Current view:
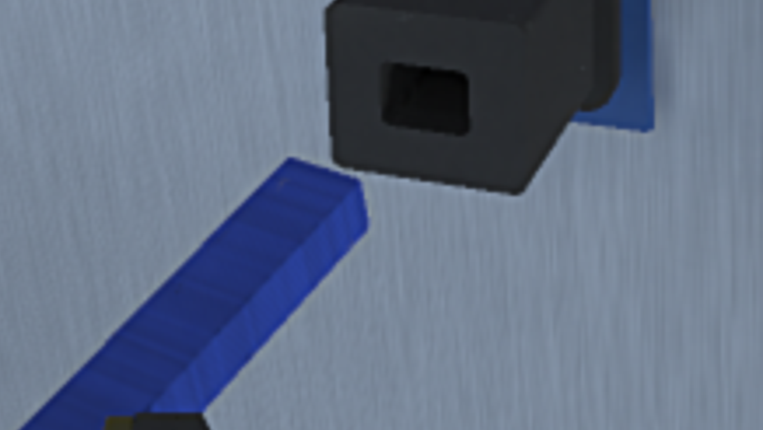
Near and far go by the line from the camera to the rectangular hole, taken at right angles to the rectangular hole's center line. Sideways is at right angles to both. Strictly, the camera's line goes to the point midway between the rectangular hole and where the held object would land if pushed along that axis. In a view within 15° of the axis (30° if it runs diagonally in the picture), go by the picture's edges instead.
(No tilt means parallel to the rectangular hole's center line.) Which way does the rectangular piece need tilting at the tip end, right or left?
Left
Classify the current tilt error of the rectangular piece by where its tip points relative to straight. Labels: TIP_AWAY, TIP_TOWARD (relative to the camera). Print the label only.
TIP_TOWARD
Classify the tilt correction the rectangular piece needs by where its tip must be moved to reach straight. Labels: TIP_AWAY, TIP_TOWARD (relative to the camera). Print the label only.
TIP_AWAY
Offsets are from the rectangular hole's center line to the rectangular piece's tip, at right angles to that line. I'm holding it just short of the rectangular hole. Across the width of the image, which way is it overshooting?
To the left.
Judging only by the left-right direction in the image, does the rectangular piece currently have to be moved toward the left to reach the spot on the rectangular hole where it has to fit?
No
